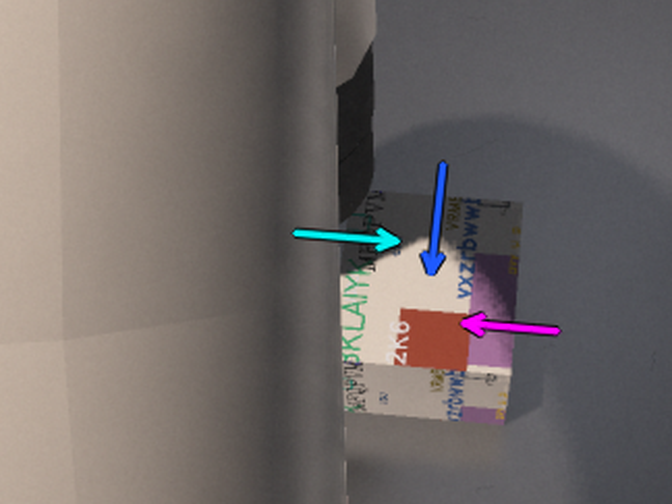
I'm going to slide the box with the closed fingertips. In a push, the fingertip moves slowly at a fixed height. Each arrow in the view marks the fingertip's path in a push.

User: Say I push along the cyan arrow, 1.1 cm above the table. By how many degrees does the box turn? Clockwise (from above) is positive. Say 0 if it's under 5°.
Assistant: 17
